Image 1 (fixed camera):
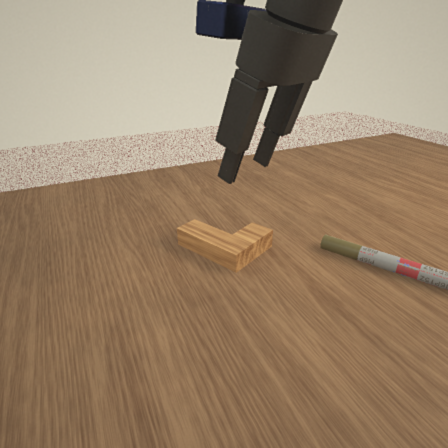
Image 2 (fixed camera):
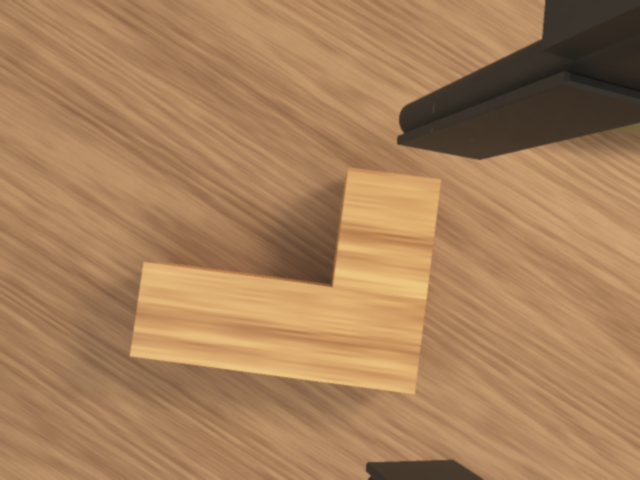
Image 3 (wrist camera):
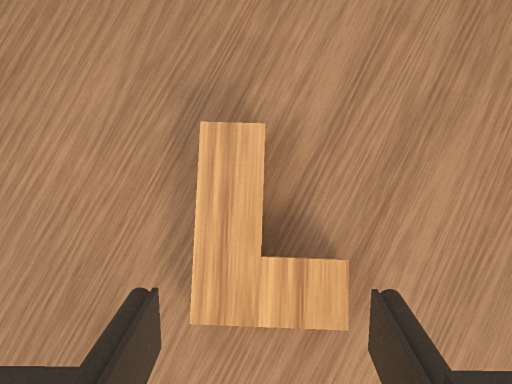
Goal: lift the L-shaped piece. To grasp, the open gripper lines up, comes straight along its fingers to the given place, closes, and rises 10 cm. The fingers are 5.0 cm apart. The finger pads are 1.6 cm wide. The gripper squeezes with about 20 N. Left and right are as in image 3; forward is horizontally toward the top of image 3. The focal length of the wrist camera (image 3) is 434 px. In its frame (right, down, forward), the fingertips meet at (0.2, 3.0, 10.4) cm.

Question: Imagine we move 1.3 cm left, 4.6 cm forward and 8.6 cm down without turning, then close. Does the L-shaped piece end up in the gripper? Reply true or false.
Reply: true

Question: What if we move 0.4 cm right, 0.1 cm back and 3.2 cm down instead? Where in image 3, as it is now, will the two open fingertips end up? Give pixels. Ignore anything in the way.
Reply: (198, 304) and (359, 305)

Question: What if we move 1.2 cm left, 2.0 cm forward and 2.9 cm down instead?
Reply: (146, 238) and (305, 239)

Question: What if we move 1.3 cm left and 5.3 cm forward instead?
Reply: (114, 105) and (309, 105)

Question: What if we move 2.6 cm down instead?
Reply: (181, 304) and (348, 305)

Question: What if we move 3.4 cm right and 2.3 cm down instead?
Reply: (296, 305) and (469, 307)

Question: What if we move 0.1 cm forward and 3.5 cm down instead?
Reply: (186, 297) and (342, 298)

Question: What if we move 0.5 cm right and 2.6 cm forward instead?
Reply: (182, 211) and (385, 211)
